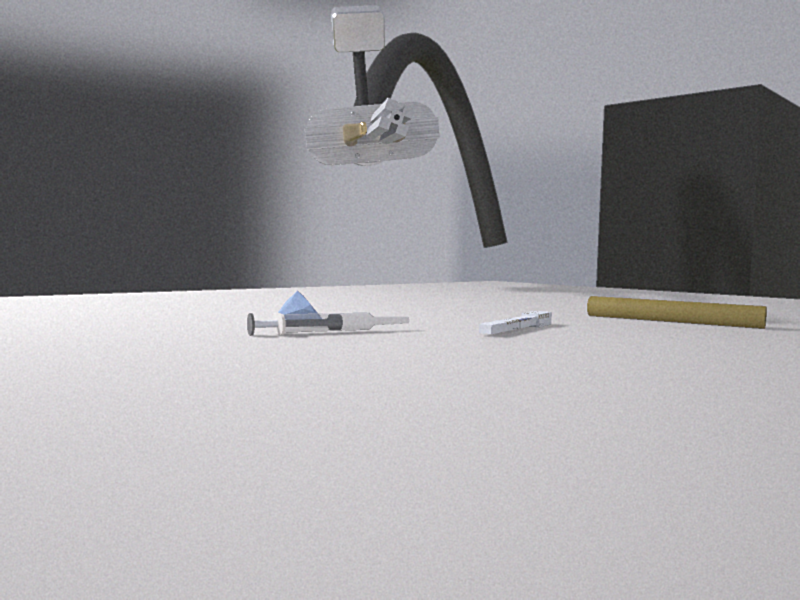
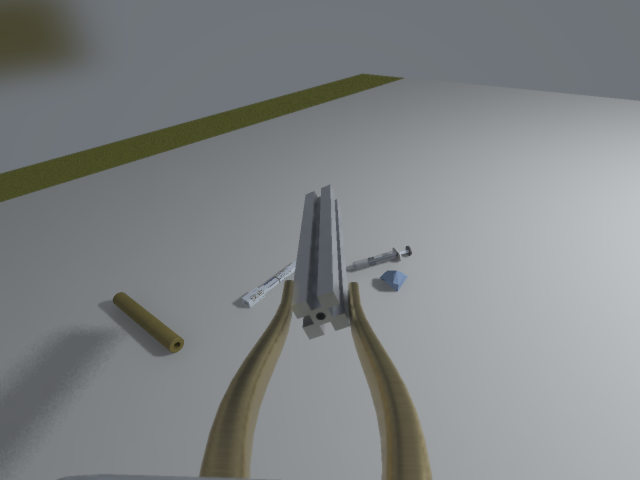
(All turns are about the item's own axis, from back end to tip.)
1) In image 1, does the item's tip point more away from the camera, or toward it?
Toward

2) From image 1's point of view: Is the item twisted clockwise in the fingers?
Yes
